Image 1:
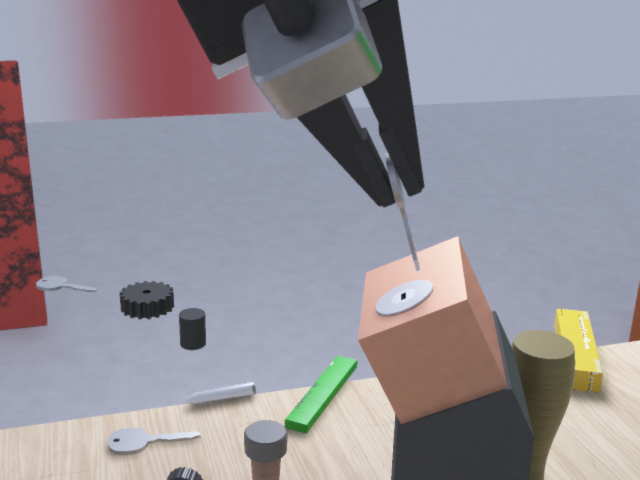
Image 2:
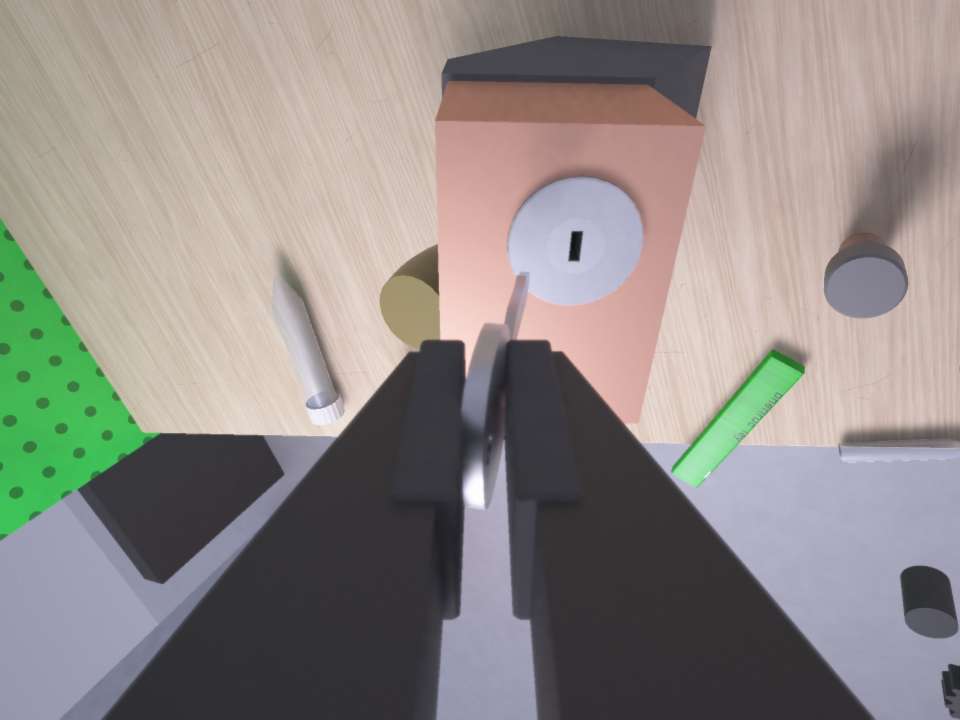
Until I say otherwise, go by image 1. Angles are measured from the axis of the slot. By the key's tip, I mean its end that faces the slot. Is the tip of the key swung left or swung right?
It's swung left.
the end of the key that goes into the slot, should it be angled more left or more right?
right
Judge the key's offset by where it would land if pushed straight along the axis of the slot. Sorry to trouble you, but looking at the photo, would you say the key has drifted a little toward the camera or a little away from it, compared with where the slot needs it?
away
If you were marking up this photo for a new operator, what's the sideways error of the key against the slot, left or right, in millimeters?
Right, 11.3 mm
